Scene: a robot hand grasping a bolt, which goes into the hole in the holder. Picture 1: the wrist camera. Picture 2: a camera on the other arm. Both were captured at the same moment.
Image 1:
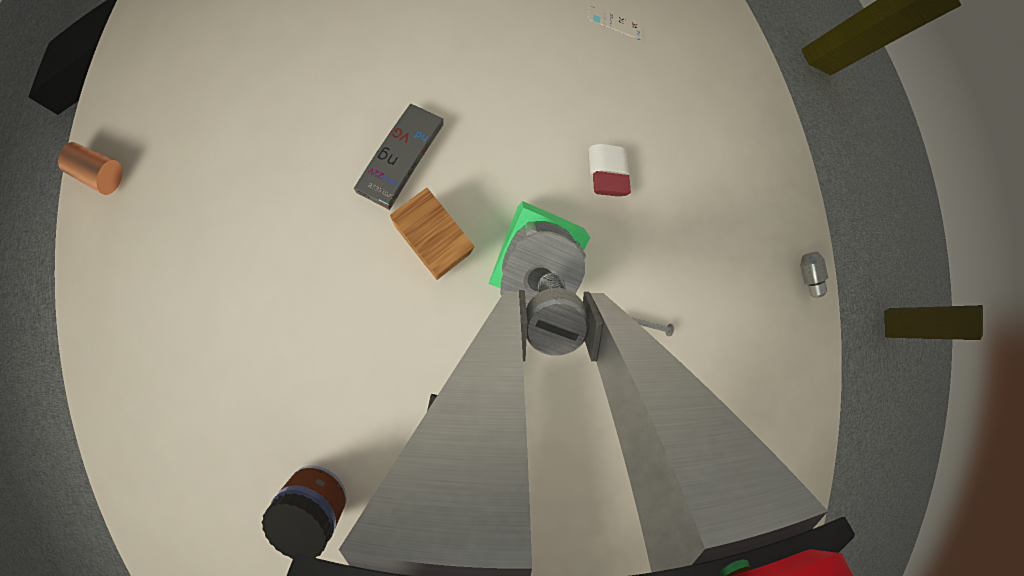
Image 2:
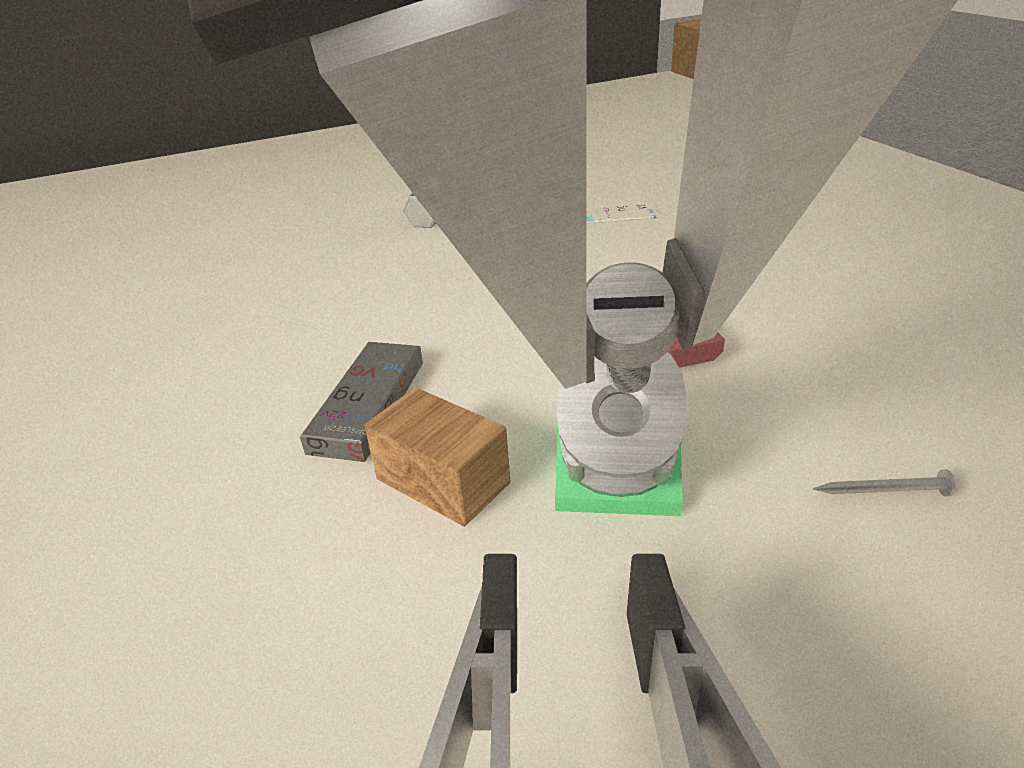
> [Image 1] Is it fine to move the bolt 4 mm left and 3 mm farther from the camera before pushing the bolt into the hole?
No. Swing the bolt's rear end 3° right, pivoting on its leading end. Then make that move, and slide it straight in.
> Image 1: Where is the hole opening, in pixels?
(541, 281)
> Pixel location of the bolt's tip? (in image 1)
(551, 284)
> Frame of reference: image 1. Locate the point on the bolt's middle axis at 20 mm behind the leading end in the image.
(554, 305)
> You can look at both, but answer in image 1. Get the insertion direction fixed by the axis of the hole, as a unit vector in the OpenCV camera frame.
[0.02, -0.44, 0.90]
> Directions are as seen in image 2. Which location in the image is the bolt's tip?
(628, 374)
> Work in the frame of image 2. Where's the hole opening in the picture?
(620, 409)
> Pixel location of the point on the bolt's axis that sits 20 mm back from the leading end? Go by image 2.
(628, 341)
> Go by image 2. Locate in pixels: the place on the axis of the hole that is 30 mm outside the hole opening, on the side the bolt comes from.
(624, 364)
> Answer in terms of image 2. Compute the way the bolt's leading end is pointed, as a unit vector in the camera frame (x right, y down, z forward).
[0.15, 0.39, 0.91]
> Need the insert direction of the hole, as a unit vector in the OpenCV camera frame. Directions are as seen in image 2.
[0.10, 0.41, 0.91]
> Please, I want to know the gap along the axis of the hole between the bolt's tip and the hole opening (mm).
13
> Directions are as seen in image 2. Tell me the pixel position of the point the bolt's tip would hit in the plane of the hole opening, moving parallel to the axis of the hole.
(626, 393)
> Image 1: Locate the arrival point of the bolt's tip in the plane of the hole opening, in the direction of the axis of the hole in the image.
(548, 273)
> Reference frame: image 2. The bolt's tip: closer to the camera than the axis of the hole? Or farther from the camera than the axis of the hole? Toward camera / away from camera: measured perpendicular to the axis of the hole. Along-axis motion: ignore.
Farther
